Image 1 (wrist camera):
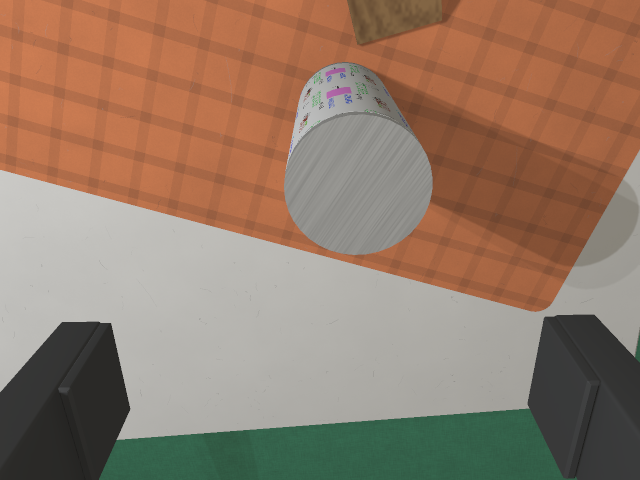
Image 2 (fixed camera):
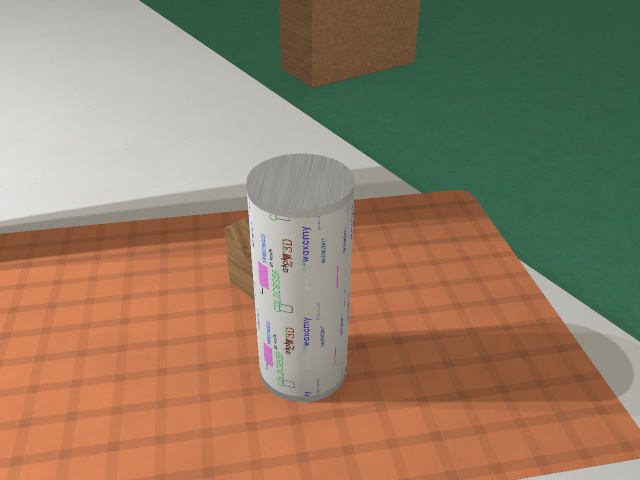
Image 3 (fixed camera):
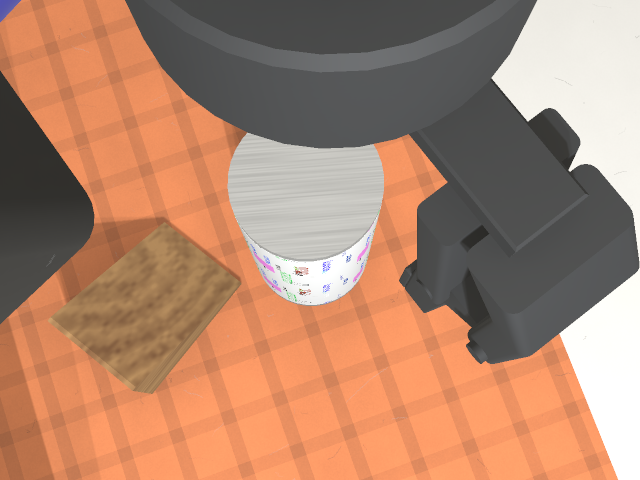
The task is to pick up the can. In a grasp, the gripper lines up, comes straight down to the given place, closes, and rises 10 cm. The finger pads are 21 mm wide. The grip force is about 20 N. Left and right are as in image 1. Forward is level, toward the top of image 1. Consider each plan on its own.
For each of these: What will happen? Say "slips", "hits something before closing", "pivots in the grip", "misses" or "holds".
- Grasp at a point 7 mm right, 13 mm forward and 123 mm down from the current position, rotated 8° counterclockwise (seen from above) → holds
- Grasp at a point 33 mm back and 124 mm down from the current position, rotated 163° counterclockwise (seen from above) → slips
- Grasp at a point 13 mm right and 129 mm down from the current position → holds
